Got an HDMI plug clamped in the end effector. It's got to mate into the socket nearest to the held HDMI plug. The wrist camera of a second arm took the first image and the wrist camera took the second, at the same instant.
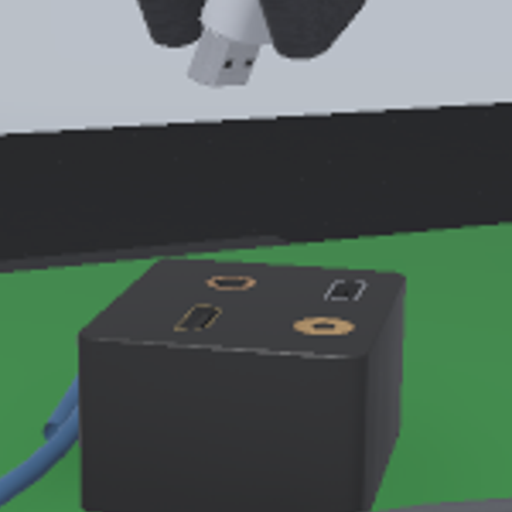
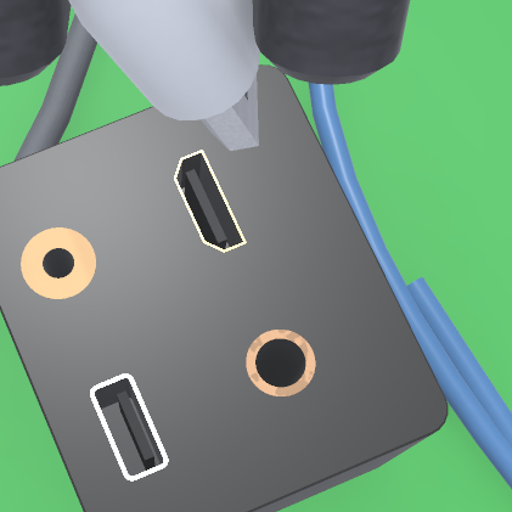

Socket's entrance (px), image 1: [200, 317]
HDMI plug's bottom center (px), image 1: [220, 80]
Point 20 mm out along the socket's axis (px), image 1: [200, 205]
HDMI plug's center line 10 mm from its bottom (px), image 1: [240, 26]
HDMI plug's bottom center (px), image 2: [233, 77]
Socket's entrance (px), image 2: [206, 203]
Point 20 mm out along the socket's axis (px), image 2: [214, 129]
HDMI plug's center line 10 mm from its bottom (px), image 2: [197, 22]
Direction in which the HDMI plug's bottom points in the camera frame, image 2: [0.36, 0.09, 0.93]
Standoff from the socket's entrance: 41 mm
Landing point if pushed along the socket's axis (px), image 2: [211, 246]
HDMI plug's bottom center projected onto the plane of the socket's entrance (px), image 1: [218, 309]

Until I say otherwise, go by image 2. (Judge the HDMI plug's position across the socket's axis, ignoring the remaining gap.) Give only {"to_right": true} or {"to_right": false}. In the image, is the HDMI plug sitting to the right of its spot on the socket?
{"to_right": true}

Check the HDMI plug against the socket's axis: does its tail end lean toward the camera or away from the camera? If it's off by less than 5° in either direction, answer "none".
Toward

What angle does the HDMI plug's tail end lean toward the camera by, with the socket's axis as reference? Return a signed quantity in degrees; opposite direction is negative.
7

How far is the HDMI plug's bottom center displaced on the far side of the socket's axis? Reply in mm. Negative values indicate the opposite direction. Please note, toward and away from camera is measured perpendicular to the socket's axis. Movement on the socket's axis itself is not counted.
-6

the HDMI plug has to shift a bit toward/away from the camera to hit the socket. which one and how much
away, 6 mm

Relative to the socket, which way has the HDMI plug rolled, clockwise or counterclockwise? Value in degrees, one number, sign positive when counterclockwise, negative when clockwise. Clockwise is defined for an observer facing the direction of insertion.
-23

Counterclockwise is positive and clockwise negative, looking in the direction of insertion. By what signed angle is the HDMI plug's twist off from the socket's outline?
-23°

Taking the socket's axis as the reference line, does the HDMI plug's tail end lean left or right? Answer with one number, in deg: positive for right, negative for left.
-21

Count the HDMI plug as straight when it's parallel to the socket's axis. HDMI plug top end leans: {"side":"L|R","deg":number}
{"side":"L","deg":21}
